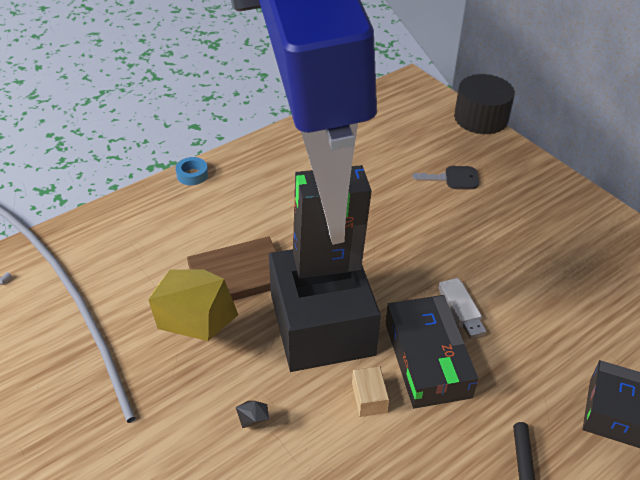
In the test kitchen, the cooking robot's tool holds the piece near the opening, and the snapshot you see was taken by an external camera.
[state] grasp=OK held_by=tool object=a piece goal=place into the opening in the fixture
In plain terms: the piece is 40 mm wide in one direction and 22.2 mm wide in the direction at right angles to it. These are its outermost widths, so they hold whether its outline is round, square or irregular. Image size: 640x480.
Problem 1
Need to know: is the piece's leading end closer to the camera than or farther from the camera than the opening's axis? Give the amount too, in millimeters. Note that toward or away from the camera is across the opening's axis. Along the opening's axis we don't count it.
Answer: Farther, 1.1 mm

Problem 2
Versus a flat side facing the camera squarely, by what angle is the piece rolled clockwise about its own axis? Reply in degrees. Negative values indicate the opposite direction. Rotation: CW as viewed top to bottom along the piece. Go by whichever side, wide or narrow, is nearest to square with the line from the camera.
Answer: -15

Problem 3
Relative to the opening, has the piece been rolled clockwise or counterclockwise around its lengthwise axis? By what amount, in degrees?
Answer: Clockwise, 2°

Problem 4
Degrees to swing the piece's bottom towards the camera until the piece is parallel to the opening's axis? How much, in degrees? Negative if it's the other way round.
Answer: +2
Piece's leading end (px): (326, 261)
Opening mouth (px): (326, 279)
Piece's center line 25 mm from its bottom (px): (328, 234)
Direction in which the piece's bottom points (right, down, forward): [-0.06, 0.68, 0.73]
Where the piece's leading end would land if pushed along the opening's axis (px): (326, 277)
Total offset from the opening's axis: 1.1 mm
